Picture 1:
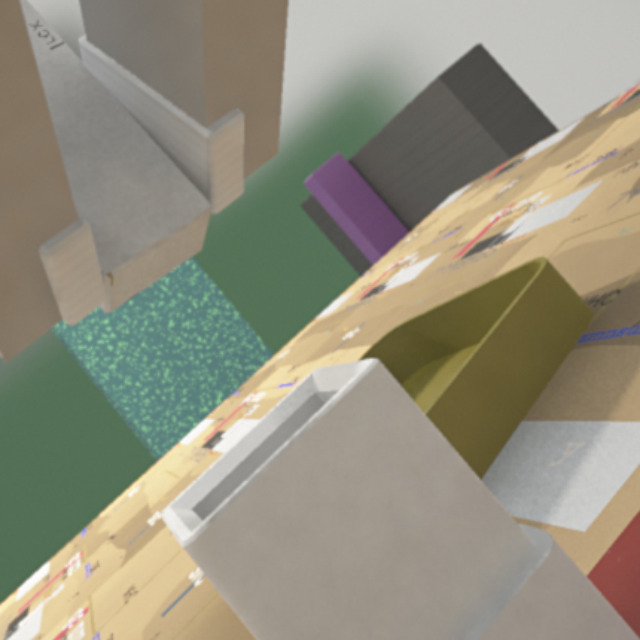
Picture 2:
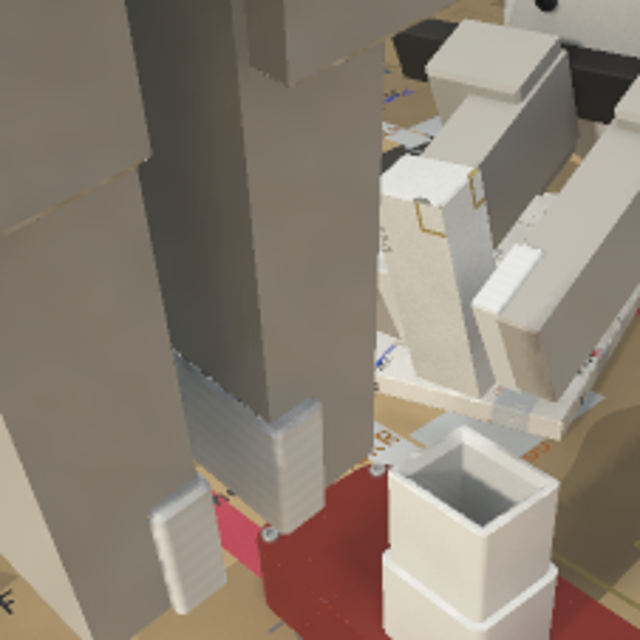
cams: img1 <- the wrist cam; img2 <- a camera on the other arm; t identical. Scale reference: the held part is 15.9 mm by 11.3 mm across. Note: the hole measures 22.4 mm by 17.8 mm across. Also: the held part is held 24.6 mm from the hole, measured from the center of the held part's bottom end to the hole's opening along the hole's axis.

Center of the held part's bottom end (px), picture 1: (159, 262)
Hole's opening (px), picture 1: (260, 440)
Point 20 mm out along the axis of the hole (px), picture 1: (156, 313)
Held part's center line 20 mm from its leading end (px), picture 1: (67, 153)
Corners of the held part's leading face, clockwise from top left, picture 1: (110, 278), (210, 211), (201, 249), (110, 312)
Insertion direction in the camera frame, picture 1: [0.64, 0.76, -0.08]
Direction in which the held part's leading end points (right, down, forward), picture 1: [0.64, 0.70, -0.31]
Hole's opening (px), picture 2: (472, 476)
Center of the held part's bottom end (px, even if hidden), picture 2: (464, 371)
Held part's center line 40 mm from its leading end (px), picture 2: (427, 201)
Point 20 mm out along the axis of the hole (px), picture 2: (476, 400)
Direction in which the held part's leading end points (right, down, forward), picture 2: [0.25, 0.64, 0.72]
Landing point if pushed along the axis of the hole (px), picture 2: (460, 465)
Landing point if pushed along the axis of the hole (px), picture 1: (287, 416)

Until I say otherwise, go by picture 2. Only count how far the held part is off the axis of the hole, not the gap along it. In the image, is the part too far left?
Yes

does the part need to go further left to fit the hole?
no

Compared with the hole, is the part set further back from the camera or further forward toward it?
Further back

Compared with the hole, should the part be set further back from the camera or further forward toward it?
Further forward

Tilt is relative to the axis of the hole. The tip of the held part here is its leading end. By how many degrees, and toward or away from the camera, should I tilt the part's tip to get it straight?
9 degrees, toward the camera.

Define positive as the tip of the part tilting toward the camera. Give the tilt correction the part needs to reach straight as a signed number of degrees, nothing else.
9

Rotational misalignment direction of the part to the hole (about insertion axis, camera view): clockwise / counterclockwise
counterclockwise

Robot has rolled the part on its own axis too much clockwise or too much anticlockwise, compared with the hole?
anticlockwise

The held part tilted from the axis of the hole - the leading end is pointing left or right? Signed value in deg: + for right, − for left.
11

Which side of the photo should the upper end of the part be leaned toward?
The right.
